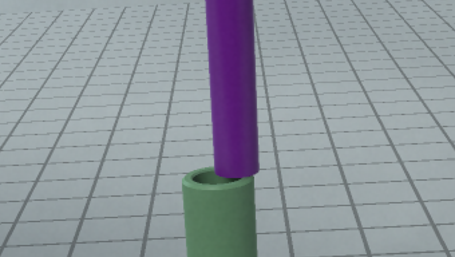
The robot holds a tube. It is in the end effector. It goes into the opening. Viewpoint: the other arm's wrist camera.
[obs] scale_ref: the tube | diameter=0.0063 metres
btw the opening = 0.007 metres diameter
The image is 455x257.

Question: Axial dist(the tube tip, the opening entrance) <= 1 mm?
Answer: yes
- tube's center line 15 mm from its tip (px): [232, 63]
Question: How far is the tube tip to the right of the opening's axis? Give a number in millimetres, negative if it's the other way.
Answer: 2.7
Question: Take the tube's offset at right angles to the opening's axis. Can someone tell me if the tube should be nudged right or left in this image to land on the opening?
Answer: It should be nudged left.
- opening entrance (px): [217, 175]
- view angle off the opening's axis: 73 degrees
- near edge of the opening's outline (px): [217, 183]
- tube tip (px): [236, 170]
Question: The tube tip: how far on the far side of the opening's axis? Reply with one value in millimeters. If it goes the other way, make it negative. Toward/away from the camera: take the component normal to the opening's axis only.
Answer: 1.1
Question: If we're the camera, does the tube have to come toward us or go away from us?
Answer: toward us
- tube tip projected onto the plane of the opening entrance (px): [237, 172]
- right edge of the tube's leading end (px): [259, 169]
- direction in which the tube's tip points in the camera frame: [0.06, 0.90, 0.42]
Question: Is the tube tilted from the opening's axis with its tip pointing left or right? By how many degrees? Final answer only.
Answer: 0 degrees
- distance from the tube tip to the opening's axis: 2.9 mm
